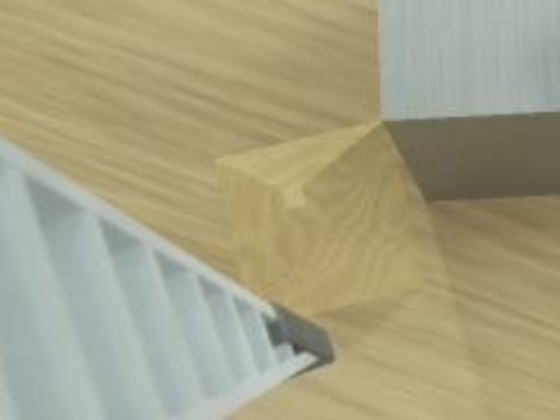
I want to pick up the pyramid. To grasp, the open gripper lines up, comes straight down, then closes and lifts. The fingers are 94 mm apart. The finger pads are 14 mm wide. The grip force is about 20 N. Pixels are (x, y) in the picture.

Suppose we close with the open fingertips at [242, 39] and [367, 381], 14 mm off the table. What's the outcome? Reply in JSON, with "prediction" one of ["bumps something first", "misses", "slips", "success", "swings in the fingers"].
{"prediction": "slips"}
